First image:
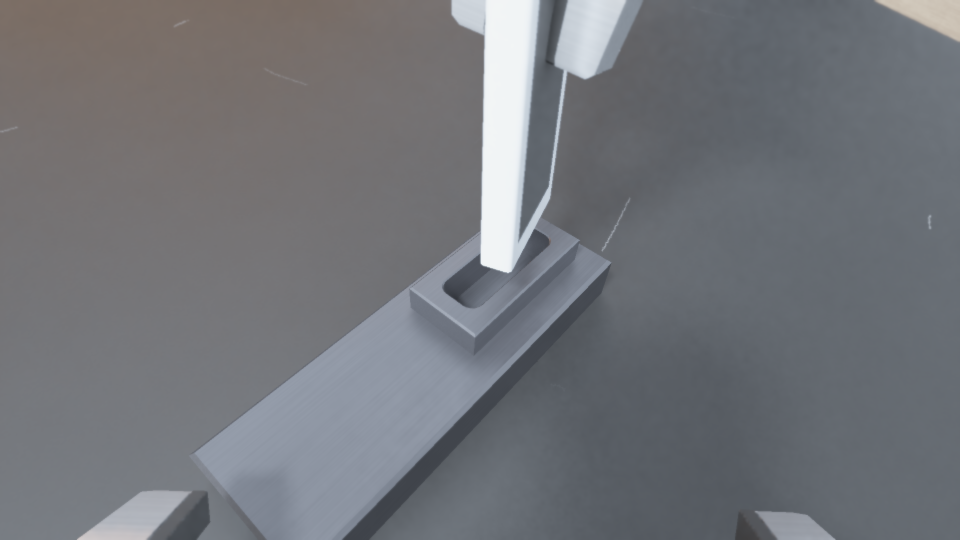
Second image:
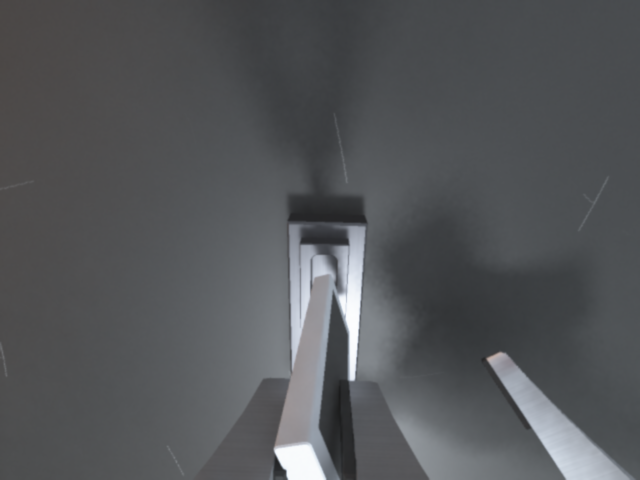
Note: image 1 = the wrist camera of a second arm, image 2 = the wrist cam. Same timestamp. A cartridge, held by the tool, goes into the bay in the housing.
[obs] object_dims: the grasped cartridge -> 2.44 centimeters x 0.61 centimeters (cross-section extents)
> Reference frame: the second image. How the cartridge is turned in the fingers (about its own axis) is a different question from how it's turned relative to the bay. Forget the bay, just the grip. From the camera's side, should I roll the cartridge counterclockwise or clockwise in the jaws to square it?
clockwise

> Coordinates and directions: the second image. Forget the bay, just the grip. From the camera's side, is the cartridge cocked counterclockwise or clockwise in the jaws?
counterclockwise

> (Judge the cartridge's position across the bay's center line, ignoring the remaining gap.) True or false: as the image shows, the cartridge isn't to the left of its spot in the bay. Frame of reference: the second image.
True

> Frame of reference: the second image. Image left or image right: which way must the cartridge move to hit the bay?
Image left

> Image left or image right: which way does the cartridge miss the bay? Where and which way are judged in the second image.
Image right

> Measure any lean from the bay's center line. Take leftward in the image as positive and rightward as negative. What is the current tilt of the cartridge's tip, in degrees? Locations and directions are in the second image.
-3°

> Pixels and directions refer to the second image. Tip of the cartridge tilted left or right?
Right

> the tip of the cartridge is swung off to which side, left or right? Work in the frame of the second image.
right

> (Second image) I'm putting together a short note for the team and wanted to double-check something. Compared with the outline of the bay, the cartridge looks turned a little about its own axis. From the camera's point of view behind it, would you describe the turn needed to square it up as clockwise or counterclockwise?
Clockwise

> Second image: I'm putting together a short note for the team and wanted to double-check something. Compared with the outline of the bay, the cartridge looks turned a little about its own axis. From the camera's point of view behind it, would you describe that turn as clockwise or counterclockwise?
Counterclockwise

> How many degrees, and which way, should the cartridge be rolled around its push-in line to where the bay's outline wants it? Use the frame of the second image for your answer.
18° clockwise.
